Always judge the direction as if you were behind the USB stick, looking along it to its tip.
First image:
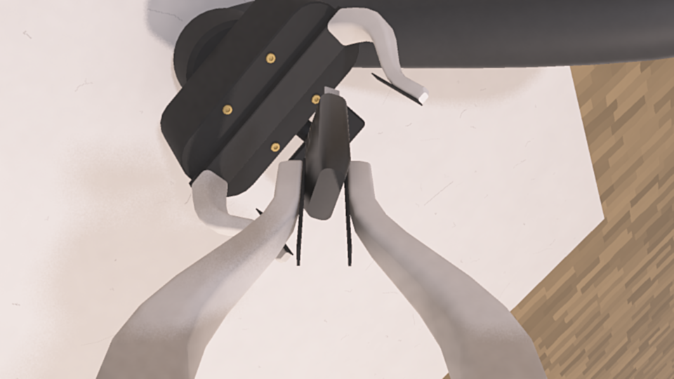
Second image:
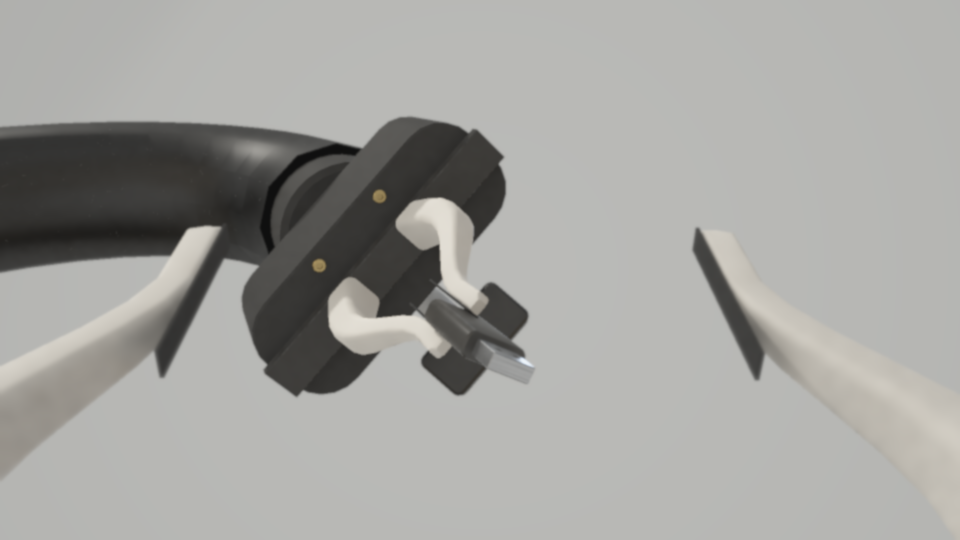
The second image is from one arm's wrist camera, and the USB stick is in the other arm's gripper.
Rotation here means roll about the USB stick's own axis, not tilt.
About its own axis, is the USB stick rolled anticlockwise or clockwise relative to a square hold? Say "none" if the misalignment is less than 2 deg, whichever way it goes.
clockwise
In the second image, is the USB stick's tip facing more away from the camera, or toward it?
toward
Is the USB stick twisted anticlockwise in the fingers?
no
